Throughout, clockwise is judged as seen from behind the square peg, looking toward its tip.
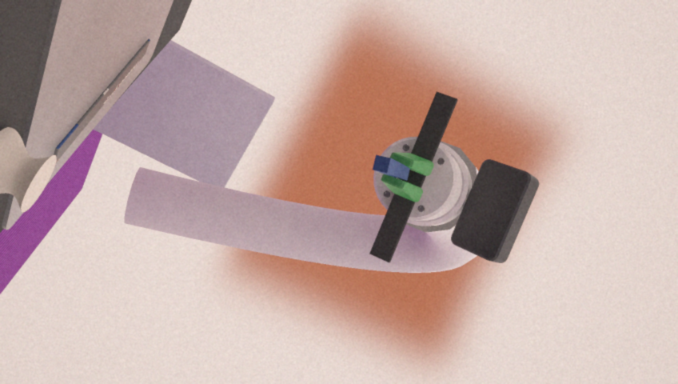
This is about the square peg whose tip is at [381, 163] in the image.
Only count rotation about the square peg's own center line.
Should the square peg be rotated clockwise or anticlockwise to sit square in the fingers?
anticlockwise
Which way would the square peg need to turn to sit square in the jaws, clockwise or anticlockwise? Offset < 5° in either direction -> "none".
anticlockwise
